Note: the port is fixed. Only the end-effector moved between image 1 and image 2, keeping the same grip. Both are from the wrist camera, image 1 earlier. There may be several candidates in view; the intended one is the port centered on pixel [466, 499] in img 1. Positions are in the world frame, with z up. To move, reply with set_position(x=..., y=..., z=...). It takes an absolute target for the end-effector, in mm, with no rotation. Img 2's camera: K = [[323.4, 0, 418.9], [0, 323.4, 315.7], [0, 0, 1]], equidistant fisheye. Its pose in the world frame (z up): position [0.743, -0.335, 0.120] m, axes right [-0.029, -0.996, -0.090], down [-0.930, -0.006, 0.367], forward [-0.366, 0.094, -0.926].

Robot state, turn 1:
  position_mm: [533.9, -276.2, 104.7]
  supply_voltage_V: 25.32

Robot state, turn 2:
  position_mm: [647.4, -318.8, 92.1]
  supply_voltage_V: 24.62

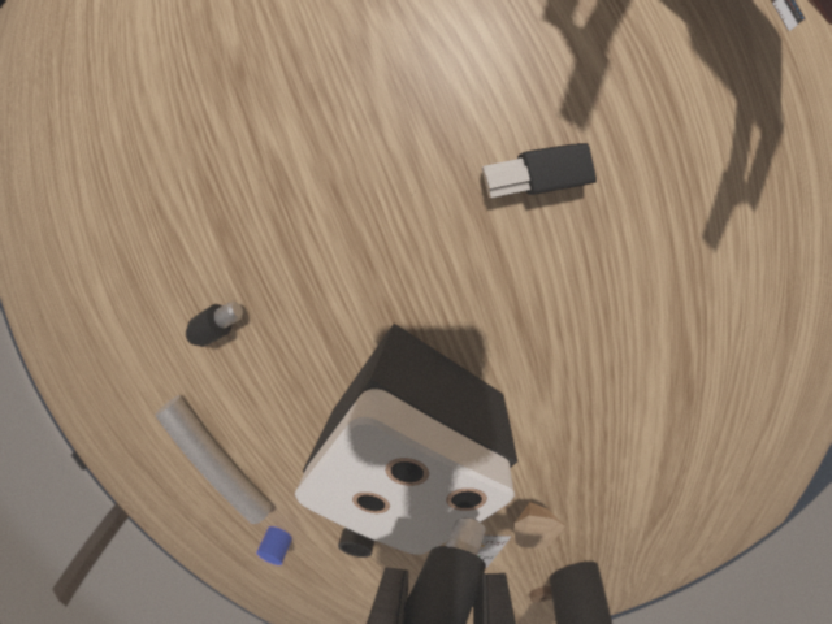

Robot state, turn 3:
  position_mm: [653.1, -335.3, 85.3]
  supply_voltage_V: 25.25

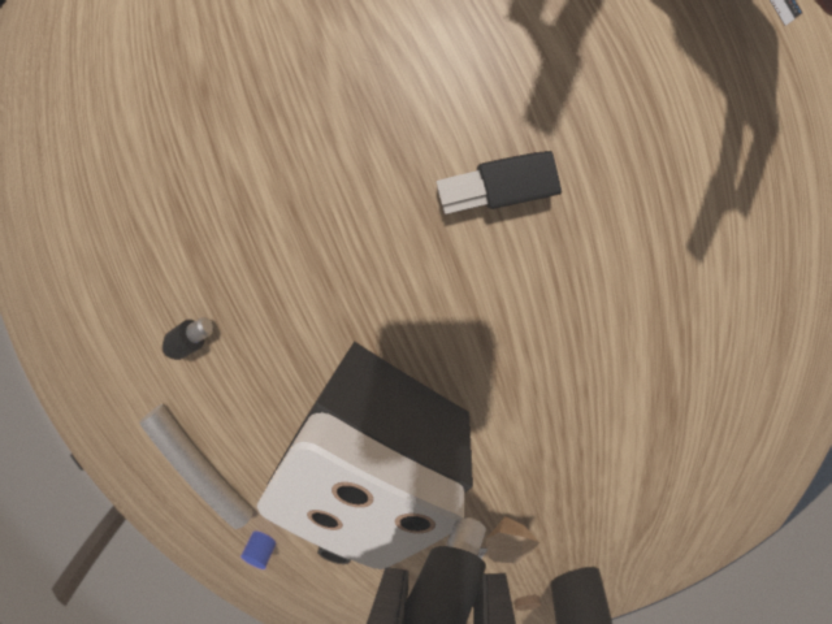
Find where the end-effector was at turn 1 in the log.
[533.9, -276.2, 104.7]
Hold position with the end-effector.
set_position(x=653.1, y=-335.3, z=85.3)
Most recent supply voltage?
25.25 V
